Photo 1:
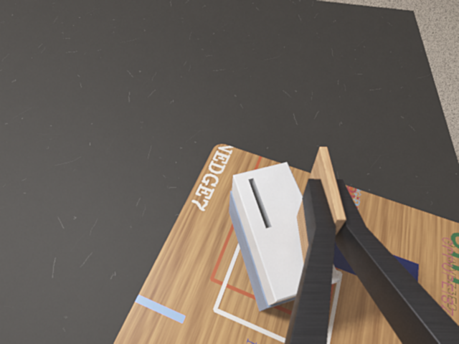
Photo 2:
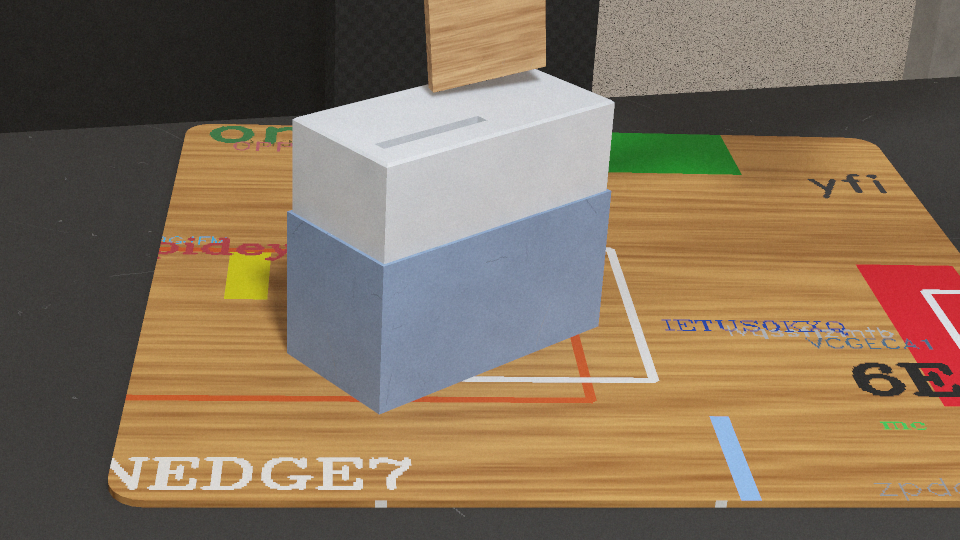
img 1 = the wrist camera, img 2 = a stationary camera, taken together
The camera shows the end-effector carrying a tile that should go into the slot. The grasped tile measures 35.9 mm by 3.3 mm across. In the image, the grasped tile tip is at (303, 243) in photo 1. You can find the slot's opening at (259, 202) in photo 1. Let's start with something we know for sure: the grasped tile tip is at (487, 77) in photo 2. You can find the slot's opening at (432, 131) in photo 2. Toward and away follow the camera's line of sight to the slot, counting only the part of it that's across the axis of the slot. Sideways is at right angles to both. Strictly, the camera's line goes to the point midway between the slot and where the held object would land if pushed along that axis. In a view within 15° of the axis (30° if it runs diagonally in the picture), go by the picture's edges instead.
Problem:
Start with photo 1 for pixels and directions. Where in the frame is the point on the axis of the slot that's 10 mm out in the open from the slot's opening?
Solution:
(261, 195)
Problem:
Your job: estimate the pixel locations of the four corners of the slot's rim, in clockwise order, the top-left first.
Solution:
(248, 179), (253, 177), (271, 226), (265, 228)
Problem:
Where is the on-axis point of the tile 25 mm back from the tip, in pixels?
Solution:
(311, 225)
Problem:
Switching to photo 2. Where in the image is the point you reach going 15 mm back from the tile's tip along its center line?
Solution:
(486, 29)
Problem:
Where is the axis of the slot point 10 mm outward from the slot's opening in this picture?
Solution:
(433, 97)
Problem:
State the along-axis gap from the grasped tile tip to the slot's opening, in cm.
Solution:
0.4
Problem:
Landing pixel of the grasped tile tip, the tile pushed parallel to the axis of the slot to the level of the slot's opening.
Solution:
(487, 90)
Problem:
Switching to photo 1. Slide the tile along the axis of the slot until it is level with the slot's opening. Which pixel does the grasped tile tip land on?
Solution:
(301, 245)
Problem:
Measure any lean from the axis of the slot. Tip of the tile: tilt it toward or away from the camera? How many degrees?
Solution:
Away, 4°
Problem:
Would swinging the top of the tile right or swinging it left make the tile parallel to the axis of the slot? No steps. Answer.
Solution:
right
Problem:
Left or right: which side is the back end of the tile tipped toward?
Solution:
Left
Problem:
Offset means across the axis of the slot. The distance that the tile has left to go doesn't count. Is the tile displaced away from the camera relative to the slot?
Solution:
No
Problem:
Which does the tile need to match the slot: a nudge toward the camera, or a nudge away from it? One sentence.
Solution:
It needs a nudge away from the camera.
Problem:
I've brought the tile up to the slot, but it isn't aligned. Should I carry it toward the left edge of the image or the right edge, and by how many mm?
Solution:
The left edge, 36 mm
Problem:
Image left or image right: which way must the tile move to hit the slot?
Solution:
Image left
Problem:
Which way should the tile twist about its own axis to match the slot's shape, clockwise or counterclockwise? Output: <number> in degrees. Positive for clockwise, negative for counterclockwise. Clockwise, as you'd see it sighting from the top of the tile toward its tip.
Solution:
-17
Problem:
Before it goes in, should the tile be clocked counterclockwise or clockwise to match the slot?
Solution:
counterclockwise
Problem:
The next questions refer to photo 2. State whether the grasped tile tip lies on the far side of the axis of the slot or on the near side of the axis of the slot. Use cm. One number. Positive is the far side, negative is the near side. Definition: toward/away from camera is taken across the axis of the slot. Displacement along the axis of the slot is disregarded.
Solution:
3.5
